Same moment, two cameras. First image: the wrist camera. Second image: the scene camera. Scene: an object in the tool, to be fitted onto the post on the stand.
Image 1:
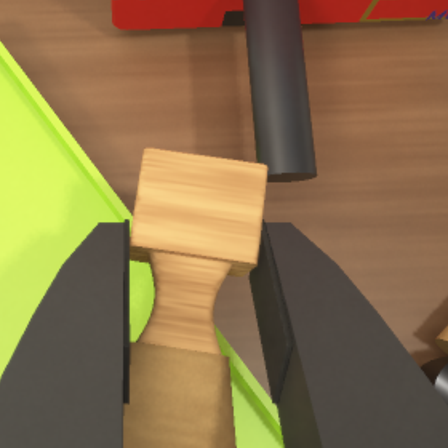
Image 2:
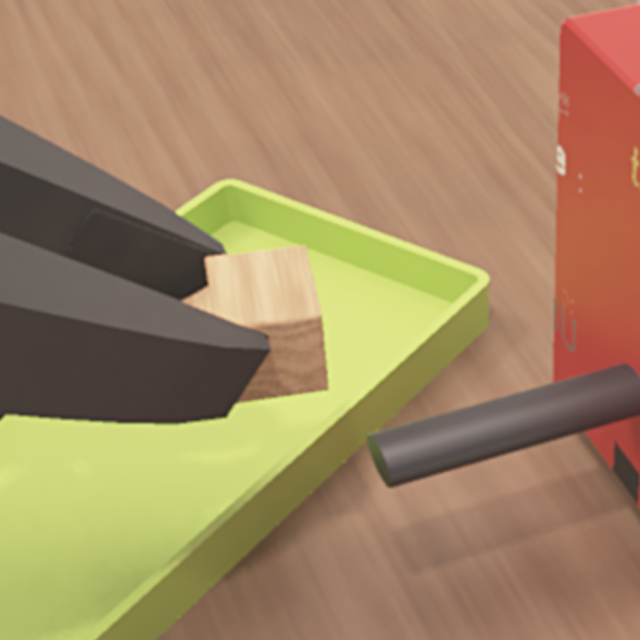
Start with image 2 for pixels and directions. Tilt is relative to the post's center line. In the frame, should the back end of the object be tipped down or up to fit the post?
down

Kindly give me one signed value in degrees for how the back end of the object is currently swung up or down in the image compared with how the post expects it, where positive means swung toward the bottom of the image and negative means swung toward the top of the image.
-6.9°

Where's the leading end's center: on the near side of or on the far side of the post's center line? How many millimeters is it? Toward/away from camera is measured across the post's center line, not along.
Far side, 4.8 mm

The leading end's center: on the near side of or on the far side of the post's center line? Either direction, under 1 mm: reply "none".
Far side

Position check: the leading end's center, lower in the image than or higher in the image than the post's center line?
Higher

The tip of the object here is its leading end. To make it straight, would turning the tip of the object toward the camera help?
No

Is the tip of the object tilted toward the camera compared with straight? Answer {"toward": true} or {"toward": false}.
{"toward": true}

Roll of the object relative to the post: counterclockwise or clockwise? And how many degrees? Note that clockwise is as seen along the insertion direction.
0.0°
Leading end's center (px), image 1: (201,169)
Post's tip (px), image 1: (287,177)
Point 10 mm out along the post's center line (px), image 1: (291,216)
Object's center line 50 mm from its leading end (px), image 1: (170,402)
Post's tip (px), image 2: (379,461)
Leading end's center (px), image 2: (317,317)
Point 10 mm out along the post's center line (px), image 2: (333,474)
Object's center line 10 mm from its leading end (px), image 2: (269,323)
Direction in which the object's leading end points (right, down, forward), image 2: [0.97, -0.15, 0.21]
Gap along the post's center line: 3.4 mm
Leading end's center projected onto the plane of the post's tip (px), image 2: (333,313)
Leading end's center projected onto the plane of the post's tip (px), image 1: (200,154)

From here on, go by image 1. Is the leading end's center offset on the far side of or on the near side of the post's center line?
Near side

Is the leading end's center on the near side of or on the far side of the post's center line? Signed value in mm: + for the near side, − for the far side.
25.8
